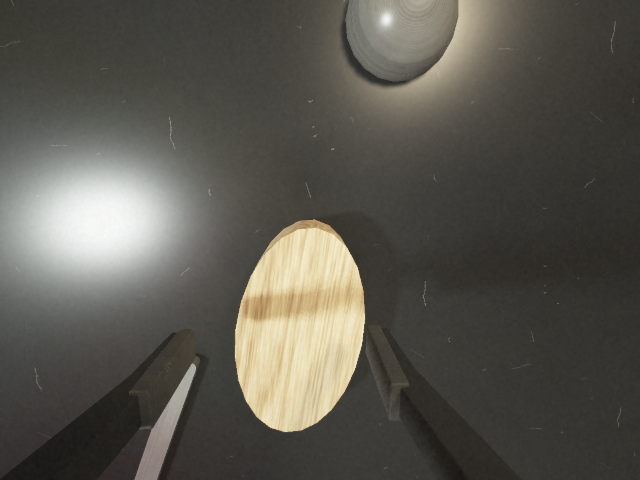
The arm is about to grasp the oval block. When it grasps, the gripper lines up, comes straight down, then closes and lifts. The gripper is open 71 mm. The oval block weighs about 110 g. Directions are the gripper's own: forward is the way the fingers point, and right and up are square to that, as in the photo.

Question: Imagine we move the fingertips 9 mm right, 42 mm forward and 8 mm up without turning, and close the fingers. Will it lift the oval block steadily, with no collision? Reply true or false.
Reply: true

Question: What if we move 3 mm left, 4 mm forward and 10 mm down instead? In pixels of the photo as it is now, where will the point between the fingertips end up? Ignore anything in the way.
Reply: [274, 357]

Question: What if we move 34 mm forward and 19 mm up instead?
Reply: [285, 274]

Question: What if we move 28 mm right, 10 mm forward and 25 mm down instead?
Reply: [345, 377]

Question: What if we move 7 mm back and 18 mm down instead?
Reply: [281, 390]

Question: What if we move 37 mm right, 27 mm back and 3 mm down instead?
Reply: [384, 386]

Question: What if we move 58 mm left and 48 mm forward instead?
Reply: [182, 299]

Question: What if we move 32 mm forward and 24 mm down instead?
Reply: [286, 352]

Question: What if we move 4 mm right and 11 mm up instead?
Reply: [290, 315]
